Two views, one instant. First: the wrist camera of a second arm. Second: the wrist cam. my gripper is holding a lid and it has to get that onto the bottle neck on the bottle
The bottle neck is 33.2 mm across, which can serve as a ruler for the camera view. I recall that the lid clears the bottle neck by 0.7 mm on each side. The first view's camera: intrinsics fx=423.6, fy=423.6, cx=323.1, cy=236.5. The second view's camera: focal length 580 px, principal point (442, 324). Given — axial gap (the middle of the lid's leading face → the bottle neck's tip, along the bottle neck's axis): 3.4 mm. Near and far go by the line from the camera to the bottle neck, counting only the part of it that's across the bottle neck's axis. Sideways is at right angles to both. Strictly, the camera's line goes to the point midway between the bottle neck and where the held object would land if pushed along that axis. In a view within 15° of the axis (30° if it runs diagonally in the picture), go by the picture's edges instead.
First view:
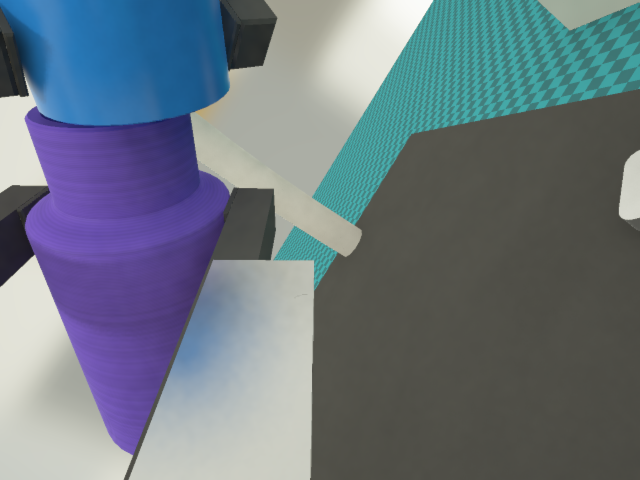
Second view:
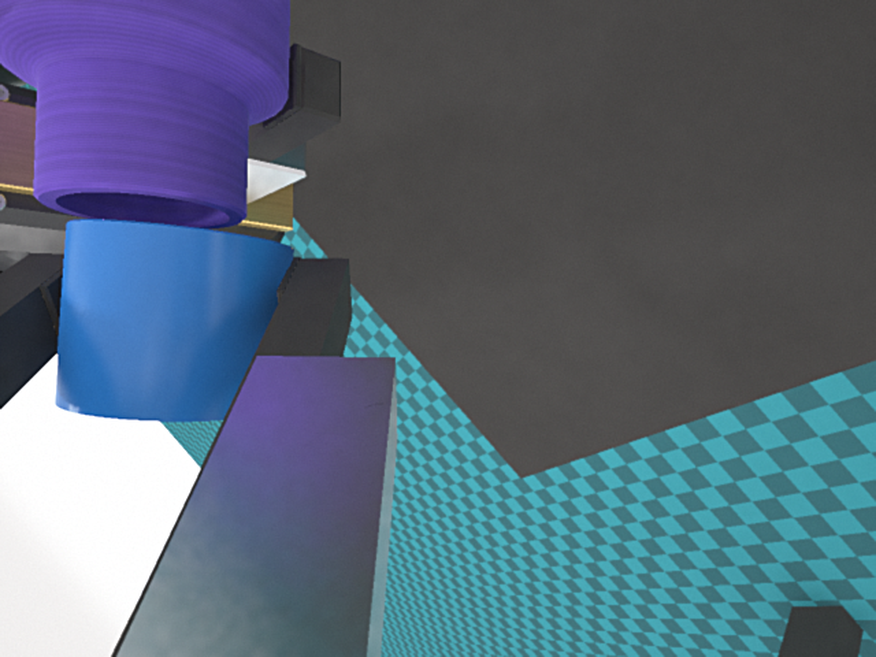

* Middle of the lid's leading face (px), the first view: (139, 92)
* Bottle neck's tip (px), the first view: (110, 105)
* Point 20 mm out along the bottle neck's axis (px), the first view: (85, 2)
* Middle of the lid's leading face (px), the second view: (188, 237)
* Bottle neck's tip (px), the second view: (147, 211)
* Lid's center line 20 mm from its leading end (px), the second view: (180, 344)
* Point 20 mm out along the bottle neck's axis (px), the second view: (144, 324)
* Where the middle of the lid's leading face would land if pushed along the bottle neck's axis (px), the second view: (189, 219)
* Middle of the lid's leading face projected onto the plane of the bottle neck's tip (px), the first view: (142, 108)
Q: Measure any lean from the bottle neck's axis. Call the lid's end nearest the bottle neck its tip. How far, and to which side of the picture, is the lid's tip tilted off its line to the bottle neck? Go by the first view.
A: 3° to the right
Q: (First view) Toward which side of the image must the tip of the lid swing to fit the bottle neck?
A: Left
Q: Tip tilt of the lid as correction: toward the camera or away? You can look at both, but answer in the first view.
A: As correction, the tip should be tilted 4° toward the camera.
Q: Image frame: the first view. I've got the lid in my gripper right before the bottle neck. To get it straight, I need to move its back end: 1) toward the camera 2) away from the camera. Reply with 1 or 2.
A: 2
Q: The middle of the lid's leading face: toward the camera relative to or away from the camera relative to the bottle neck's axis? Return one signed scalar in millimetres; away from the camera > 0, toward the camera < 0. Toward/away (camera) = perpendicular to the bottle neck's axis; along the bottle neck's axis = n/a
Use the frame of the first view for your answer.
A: -4.4
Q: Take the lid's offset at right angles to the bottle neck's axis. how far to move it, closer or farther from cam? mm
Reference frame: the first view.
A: farther, 4.4 mm
